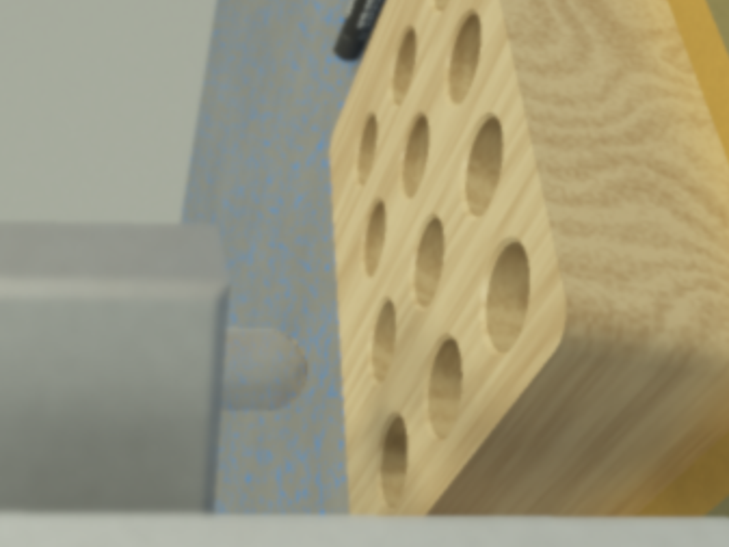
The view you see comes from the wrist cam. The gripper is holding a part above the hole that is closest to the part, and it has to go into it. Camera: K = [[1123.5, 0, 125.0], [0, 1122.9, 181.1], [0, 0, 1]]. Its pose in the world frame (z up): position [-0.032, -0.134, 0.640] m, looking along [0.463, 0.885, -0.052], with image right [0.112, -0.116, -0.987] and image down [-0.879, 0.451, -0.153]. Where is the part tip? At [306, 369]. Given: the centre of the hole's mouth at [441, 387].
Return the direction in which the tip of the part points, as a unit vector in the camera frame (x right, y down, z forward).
[1.00, 0.02, 0.03]
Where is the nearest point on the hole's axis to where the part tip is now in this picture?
[309, 368]
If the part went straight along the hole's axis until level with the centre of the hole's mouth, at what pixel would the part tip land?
[437, 389]
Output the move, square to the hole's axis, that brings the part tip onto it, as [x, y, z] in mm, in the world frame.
[-0.3, -1.6, 0.0]
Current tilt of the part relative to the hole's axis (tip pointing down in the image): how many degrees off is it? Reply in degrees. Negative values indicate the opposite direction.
-8
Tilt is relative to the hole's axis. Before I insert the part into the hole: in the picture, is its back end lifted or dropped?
Dropped
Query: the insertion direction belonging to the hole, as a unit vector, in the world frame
[0.00, 0.00, -1.00]
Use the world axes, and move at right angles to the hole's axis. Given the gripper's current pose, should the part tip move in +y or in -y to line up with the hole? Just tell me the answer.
-y
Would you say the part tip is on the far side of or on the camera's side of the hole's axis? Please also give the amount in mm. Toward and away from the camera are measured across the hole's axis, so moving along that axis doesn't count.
Far side, 1.6 mm
